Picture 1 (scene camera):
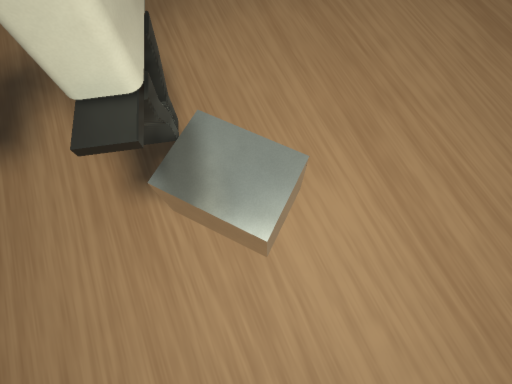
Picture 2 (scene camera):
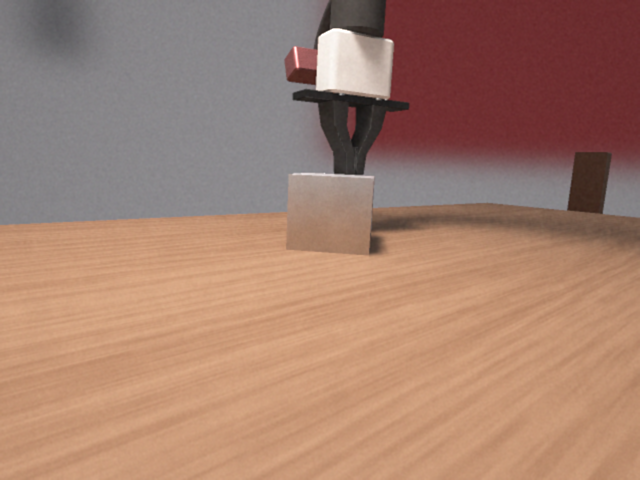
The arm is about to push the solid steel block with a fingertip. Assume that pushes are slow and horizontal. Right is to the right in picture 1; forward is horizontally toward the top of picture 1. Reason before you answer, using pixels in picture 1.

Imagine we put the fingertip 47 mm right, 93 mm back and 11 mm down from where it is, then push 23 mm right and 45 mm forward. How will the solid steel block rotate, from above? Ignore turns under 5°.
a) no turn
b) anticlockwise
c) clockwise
Center of mass: (233, 186)
Path: (237, 294) to (278, 211)
Looking along the push, its line passes 34 mm right of the center of mass.
Pushing on the right turns it counterclockwise.
Answer: b
